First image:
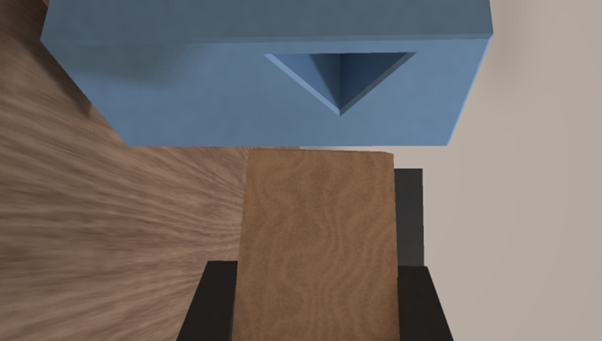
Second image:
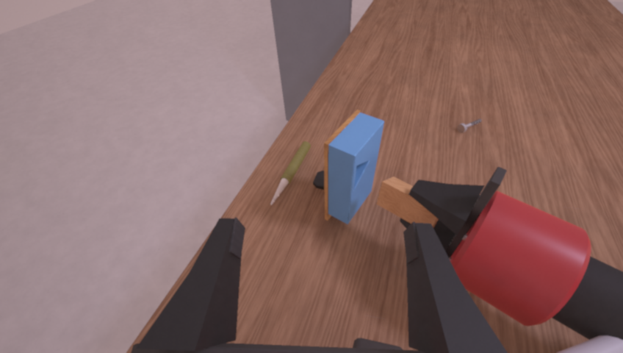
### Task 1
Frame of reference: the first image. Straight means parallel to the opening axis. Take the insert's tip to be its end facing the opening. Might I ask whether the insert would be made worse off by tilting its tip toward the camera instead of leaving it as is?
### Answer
No
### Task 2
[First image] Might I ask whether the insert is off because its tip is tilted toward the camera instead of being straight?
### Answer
No
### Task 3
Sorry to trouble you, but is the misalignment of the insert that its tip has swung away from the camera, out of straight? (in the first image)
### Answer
Yes
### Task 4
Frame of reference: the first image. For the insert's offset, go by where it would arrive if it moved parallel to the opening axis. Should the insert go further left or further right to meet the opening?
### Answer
right
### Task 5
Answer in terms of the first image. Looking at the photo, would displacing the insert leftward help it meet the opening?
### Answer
No
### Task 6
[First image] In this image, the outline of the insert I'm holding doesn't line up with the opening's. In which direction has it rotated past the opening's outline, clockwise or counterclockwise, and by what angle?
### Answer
Clockwise, 3°.
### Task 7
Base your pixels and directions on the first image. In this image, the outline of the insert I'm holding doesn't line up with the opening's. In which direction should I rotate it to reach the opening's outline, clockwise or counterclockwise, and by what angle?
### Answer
Counterclockwise, 3°.
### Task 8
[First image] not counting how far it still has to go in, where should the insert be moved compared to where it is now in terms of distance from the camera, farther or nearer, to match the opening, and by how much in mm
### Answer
farther, 1.0 mm
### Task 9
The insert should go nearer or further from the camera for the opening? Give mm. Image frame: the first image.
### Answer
Further, 1.0 mm.
